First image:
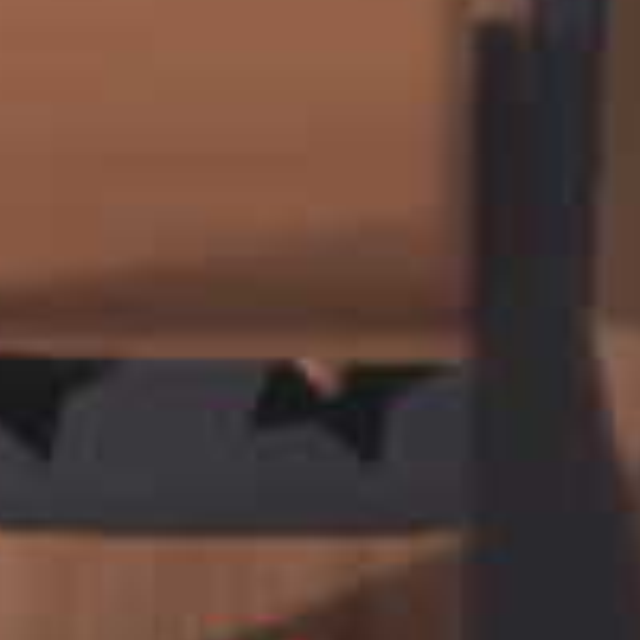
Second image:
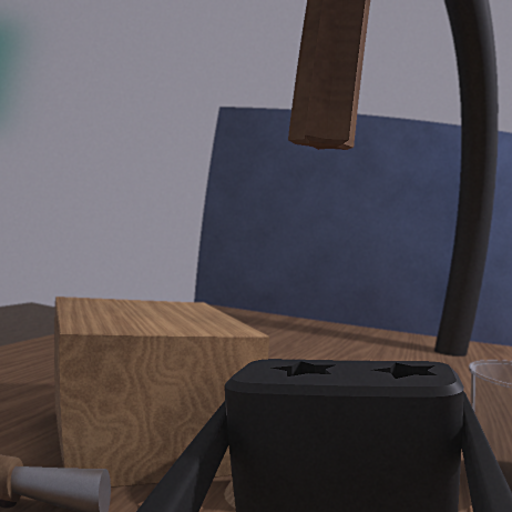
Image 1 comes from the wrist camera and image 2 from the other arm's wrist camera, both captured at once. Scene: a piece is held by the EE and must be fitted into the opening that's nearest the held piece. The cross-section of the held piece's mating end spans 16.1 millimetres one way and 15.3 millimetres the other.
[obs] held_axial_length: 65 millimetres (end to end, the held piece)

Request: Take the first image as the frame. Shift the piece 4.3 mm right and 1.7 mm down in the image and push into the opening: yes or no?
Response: No. Tilt the piece's back end 5° right, pivoting on its tip. Then make that move, and push it straight in.
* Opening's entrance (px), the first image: (338, 362)
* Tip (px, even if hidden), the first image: (294, 263)
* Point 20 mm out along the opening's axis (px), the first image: (347, 340)
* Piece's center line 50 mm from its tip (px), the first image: (213, 92)
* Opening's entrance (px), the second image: (305, 368)
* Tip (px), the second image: (322, 145)
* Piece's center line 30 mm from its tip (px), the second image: (336, 28)
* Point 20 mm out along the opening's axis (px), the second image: (304, 286)
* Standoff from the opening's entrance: 53.2 mm
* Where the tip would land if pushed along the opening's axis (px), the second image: (321, 370)
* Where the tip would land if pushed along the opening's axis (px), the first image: (281, 339)
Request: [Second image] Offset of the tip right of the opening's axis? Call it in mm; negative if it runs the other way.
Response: 3.9
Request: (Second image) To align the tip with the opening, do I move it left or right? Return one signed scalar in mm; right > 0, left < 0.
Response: -3.9
